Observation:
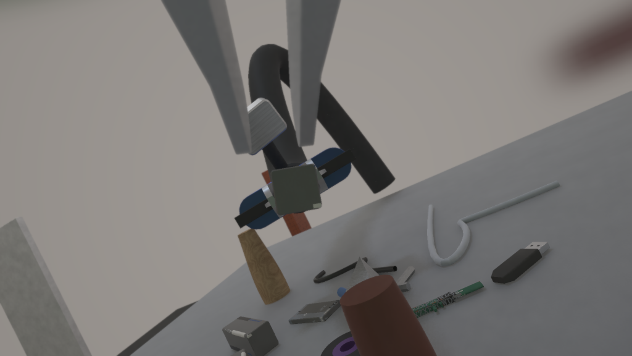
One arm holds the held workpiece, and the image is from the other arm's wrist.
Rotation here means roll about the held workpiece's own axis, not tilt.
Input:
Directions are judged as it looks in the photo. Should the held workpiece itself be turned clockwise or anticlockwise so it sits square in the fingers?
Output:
Anticlockwise
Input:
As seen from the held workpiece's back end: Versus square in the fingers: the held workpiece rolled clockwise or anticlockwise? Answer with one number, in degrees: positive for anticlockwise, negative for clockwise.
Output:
+21
